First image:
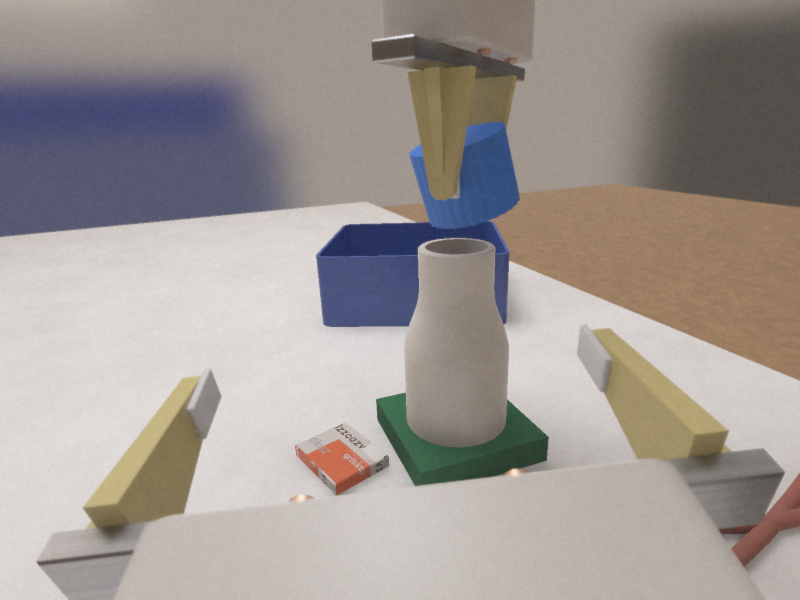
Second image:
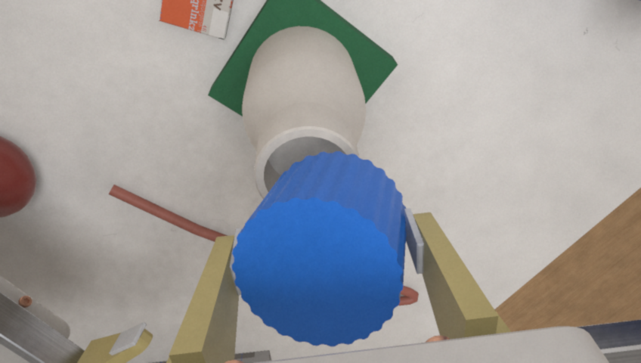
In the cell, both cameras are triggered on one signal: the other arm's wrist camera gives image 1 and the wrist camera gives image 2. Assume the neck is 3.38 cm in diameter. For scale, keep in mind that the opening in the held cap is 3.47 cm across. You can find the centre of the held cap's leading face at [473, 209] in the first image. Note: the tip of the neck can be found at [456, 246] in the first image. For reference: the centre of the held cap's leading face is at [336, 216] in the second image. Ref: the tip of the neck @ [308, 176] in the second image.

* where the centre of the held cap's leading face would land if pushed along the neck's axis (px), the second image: [332, 188]
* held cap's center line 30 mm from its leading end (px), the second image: [315, 275]
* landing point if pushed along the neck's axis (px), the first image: [473, 243]
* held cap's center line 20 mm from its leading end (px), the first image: [462, 164]

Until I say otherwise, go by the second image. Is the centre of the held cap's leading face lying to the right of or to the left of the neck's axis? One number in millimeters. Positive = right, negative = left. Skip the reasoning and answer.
7.2

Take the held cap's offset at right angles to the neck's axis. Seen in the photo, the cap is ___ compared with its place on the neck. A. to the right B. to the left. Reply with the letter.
A

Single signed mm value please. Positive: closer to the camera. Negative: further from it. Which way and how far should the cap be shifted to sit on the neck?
5.1

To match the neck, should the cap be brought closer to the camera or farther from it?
Closer
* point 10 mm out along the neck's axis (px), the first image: [456, 223]

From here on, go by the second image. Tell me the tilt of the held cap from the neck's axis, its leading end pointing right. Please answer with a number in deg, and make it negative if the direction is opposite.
14

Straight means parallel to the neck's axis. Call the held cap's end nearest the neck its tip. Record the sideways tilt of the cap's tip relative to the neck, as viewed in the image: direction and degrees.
Right, 14°

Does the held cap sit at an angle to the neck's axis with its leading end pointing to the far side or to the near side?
far side

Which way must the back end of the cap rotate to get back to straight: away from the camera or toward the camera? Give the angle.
Away from the camera, 11°
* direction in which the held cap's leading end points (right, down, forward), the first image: [0.31, 0.84, 0.45]
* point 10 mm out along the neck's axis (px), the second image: [309, 194]

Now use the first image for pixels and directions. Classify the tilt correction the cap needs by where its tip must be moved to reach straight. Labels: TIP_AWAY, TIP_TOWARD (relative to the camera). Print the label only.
TIP_TOWARD
